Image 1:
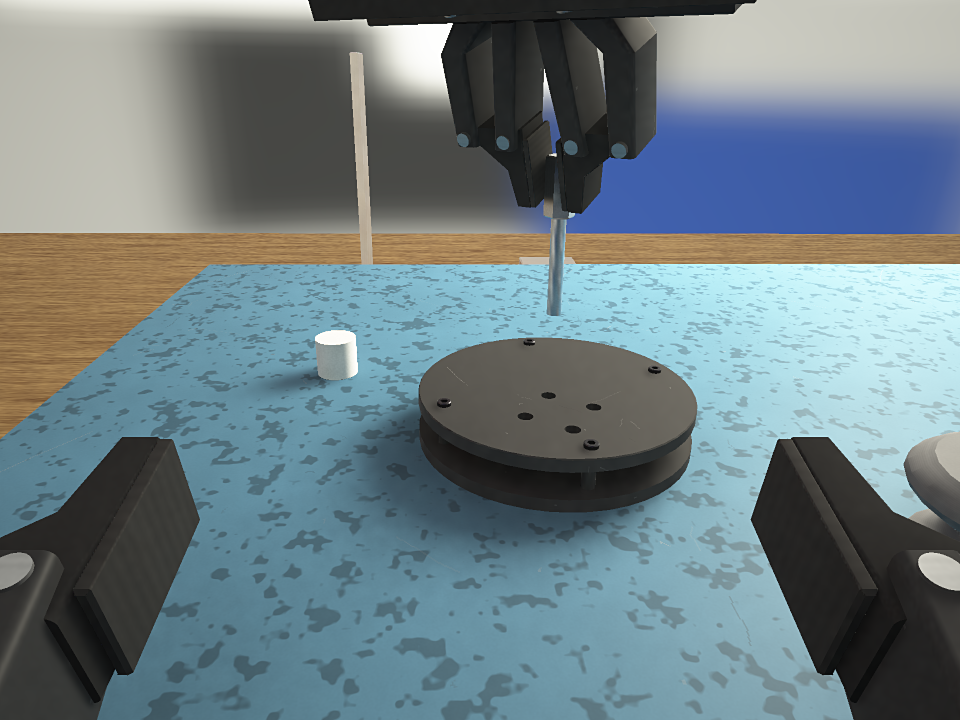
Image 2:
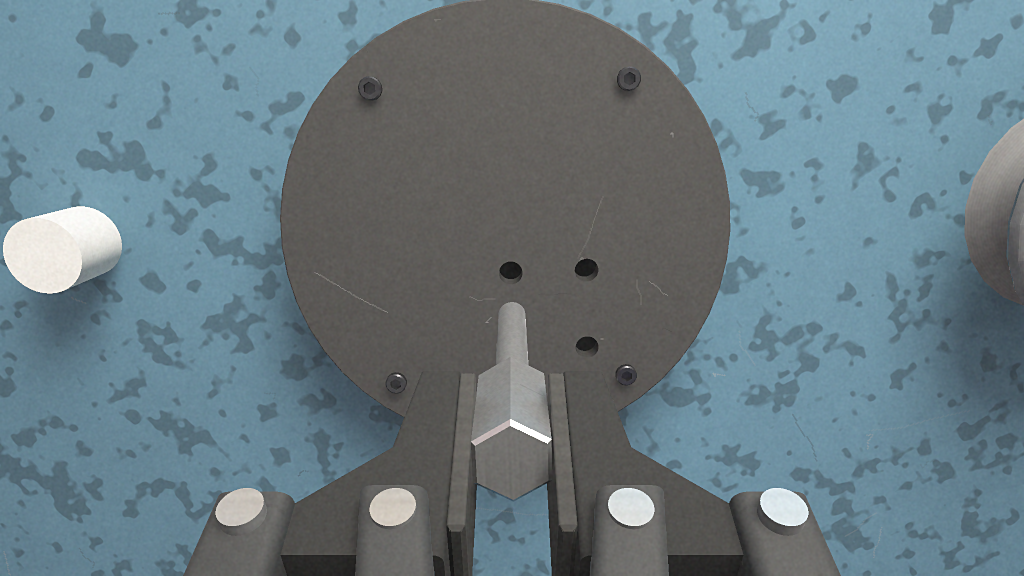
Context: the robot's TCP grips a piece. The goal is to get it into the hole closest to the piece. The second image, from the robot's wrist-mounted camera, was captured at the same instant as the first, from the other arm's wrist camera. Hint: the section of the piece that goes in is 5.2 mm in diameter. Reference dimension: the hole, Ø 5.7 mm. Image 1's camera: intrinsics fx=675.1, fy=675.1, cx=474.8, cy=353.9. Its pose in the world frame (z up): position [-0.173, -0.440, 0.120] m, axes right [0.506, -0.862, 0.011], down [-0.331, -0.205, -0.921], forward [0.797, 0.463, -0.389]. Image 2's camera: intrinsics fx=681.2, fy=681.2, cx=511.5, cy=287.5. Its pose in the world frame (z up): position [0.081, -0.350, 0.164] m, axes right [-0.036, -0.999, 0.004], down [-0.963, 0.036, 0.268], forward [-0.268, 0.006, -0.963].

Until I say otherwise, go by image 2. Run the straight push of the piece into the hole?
Yes. It's lined up and straight, so slide it straight in.
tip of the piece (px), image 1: (553, 313)
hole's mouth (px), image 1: (548, 395)
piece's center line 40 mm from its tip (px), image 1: (559, 202)
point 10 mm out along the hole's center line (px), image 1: (549, 371)
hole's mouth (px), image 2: (510, 272)
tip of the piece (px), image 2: (511, 314)
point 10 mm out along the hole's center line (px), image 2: (510, 283)
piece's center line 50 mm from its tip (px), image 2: (511, 440)
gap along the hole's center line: 33.1 mm
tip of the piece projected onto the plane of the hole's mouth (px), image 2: (511, 272)
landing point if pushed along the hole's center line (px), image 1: (548, 395)
